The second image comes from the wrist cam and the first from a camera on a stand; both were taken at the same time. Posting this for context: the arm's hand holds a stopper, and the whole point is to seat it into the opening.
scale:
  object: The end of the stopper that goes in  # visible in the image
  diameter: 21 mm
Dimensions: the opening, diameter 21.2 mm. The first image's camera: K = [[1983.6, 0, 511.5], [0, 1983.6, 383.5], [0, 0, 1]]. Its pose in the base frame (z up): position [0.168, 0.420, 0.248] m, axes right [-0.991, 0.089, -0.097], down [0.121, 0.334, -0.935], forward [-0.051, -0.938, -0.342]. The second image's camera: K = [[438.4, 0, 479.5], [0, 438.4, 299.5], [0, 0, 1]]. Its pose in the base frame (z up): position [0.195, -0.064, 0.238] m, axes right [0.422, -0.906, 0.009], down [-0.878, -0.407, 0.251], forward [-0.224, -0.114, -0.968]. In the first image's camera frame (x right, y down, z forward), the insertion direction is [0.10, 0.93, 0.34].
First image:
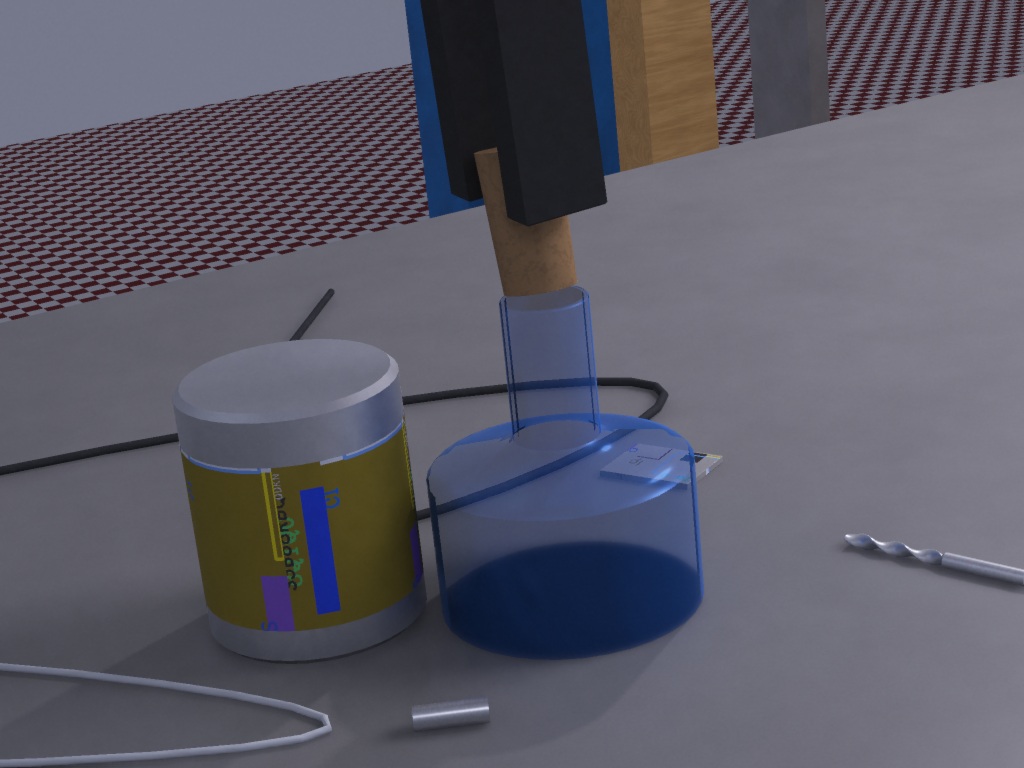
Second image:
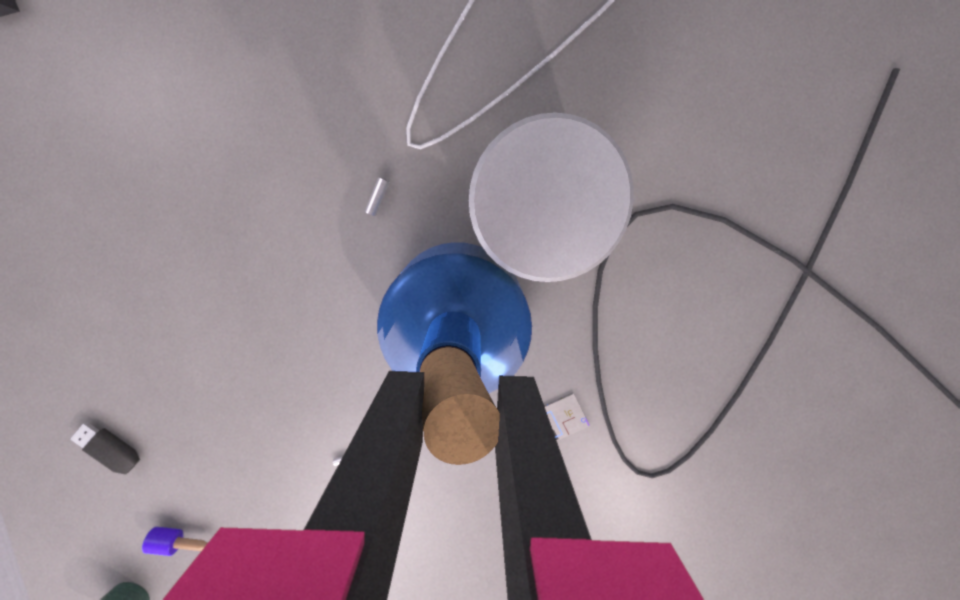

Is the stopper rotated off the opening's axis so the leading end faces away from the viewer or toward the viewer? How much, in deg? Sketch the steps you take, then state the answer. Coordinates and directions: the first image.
If it were straight, the stopper would be seen about 73° from end-on
It's seen about 82° from end-on
Its rear end leans 82 - 73 = 9° away from the viewer, so its leading end points toward the viewer
Answer: 9° toward

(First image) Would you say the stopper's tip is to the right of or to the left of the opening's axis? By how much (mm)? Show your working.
Leading end at (540, 288), opening at (543, 297)
Gap along the axis ≈ 2.8 mm
Pushed straight in, it lands at (541, 298)
Its miss has a component of 2.3 px to the left
Scale that way ≈ 3.76 px/mm
Offset = 2.3 / 3.76 = 0.6 mm
Answer: 0.6 mm left

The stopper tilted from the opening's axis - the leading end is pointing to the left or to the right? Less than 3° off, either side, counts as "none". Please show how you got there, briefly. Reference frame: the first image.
Leading end at (540, 288)
10 mm back along its center line: (534, 251)
If it were straight, that would be at (537, 252)
The difference has a component of 2.9 px to the left
At about 3.79 px/mm, that's 2.9 / 3.79 = 0.8 mm
Its rear end leans asin(0.8 / 10) = 5° that way, so its leading end points to the right
Answer: right
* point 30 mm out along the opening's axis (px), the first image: (533, 188)
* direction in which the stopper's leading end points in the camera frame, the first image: [0.17, 0.97, 0.18]
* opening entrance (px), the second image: (448, 372)
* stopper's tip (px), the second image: (447, 373)
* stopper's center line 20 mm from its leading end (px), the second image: (454, 399)
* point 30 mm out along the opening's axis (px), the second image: (442, 412)
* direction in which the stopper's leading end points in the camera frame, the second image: [-0.19, -0.26, 0.95]
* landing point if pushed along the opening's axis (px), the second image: (447, 370)

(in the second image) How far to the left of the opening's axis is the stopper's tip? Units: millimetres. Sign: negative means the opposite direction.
0.5
